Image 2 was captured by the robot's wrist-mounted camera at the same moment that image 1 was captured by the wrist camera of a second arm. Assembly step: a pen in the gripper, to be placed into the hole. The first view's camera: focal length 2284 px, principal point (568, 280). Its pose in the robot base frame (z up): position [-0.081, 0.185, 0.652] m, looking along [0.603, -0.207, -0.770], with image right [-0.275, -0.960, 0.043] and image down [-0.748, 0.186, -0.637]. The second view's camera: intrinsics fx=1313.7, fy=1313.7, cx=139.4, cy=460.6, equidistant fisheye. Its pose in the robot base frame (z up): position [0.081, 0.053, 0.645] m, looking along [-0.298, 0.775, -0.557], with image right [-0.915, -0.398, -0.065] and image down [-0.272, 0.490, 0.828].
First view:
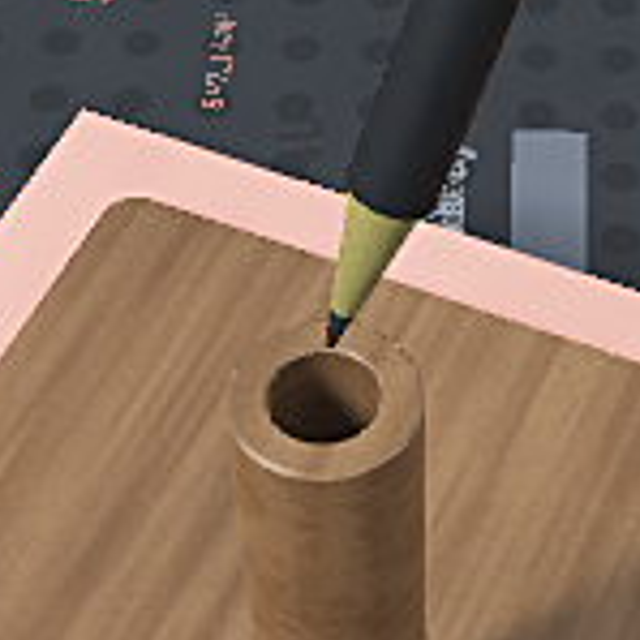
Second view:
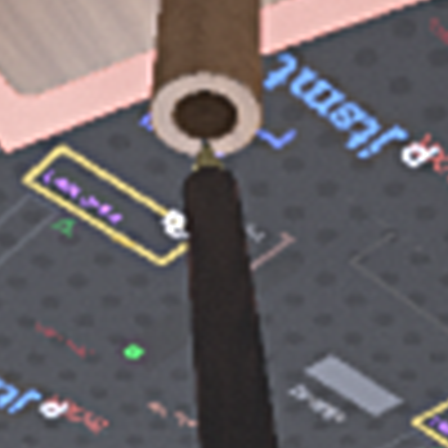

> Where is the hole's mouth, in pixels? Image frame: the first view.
(324, 395)
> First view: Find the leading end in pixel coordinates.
(329, 345)
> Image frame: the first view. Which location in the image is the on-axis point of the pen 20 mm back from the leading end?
(403, 158)
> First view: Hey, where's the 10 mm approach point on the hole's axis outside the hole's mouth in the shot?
(319, 319)
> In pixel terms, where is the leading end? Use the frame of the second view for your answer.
(204, 140)
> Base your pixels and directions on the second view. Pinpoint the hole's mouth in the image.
(205, 116)
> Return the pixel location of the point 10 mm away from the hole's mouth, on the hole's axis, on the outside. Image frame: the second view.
(203, 163)
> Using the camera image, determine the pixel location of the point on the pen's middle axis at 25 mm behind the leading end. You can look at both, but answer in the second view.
(213, 217)
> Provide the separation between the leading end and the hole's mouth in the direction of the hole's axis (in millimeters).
6.1
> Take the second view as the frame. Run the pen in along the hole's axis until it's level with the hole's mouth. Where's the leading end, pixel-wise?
(206, 112)
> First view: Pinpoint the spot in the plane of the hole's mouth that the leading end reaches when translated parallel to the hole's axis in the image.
(332, 391)
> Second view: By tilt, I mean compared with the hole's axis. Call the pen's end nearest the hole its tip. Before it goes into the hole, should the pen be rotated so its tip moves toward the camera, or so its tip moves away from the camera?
It should be rotated so its tip moves toward the camera.
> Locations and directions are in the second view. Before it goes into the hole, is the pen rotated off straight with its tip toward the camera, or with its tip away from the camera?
It's rotated with its tip away from the camera.
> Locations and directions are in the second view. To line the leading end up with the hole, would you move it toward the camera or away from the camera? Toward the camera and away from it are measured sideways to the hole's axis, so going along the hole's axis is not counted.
away
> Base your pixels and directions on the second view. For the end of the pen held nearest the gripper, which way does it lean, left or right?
right
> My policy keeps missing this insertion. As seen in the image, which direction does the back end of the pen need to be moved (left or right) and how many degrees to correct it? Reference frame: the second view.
Left, 4 degrees
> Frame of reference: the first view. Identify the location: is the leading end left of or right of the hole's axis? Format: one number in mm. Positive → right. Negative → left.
0.7
